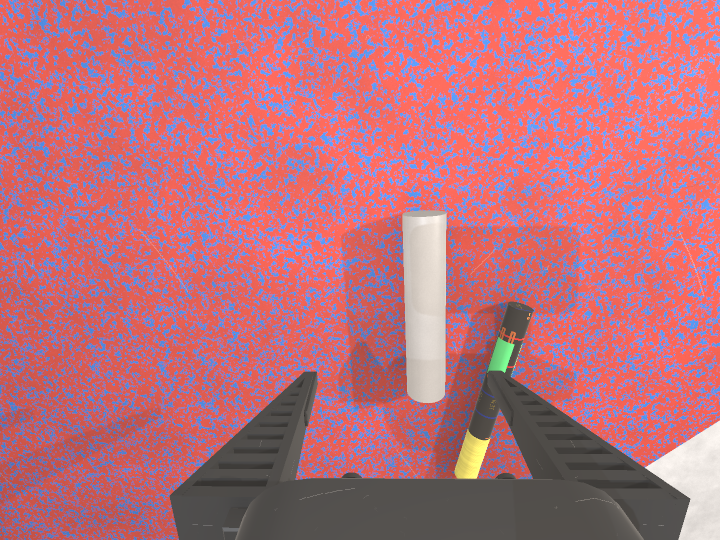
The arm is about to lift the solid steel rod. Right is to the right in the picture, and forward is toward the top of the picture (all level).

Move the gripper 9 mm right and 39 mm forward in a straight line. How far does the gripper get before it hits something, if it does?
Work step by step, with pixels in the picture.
Path of the gripper's tip: [401, 377] to [427, 289]
Height above the table: 98 mm to 98 mm
Nothing is in the way.
Answer: All the way
